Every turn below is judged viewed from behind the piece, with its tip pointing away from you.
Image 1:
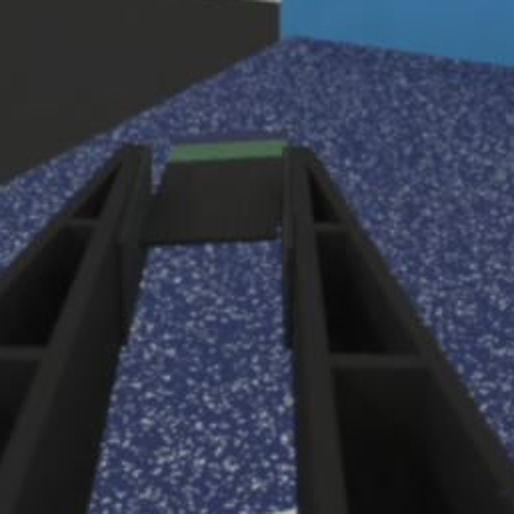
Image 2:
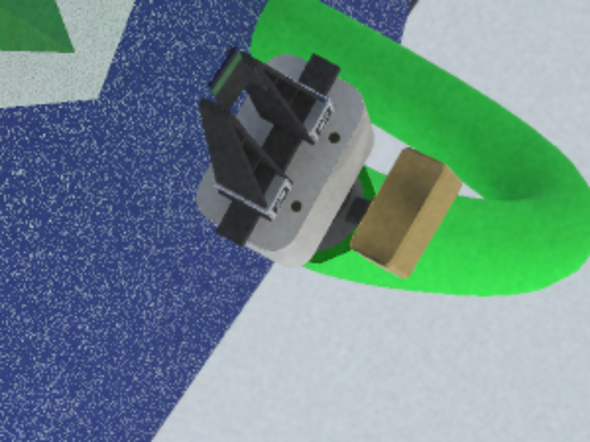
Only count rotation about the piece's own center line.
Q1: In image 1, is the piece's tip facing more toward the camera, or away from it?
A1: Away

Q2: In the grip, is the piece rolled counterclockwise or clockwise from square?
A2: Counterclockwise

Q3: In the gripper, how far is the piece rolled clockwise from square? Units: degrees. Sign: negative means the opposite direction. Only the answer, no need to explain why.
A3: -6
